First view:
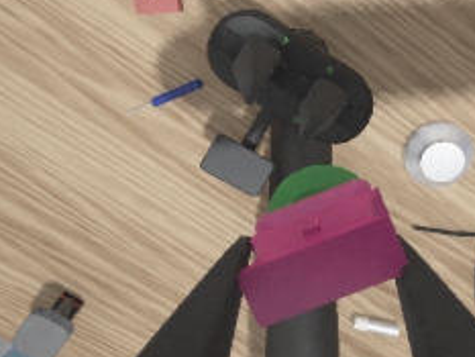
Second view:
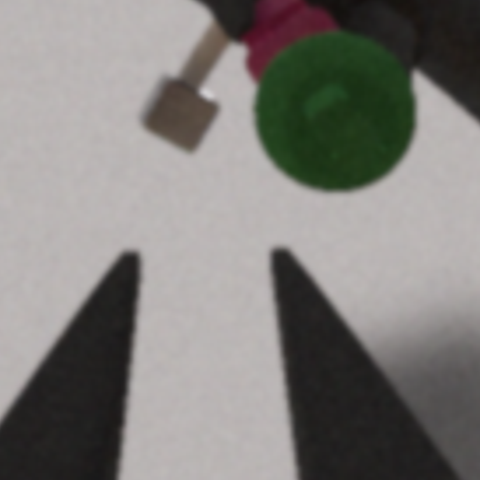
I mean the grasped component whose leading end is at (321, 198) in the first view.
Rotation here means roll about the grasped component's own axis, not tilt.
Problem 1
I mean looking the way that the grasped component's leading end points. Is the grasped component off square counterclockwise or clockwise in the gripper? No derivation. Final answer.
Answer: counterclockwise
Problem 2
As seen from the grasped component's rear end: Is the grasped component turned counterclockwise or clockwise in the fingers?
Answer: counterclockwise
